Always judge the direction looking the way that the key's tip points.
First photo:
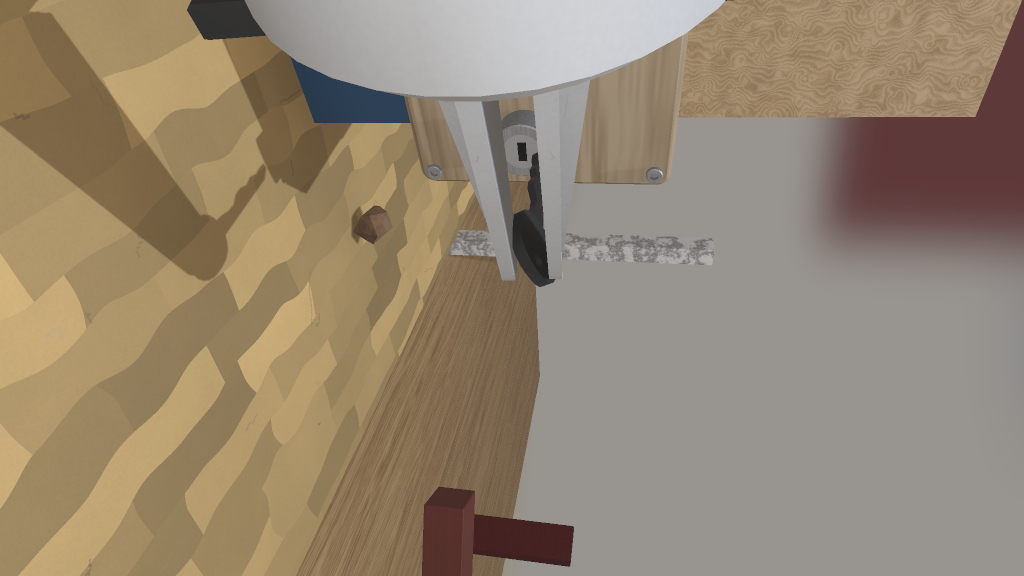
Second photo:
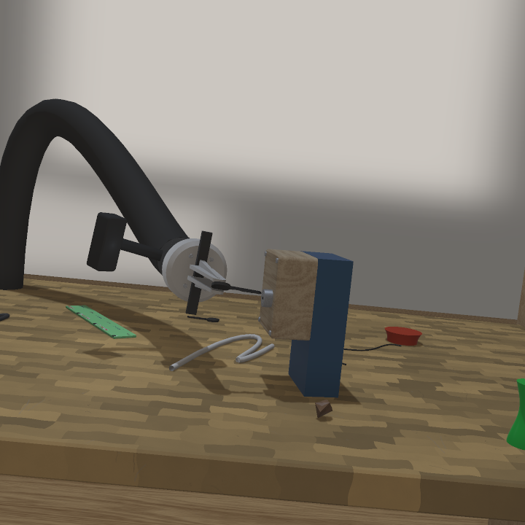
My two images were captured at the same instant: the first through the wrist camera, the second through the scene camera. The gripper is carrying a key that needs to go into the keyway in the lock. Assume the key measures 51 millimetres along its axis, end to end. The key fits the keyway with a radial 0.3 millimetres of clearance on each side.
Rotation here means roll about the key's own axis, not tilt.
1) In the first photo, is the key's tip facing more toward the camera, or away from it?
away
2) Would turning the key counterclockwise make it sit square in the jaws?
no
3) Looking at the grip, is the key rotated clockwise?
no
